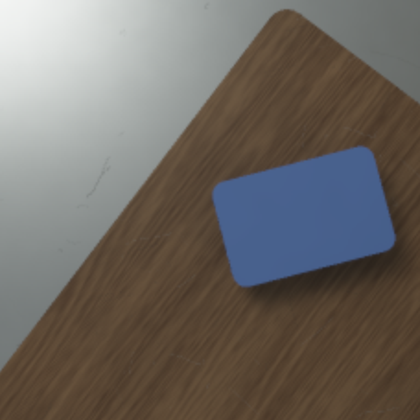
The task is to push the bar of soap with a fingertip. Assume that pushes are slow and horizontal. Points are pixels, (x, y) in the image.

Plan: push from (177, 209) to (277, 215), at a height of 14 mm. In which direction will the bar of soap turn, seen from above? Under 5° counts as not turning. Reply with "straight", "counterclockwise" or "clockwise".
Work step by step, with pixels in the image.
In the image, it goes mostly right.
The center of mass is at (301, 216).
The push's line passes through the center of mass.
Pushing right, through the center of mass, slides it with almost no turn.
Answer: straight
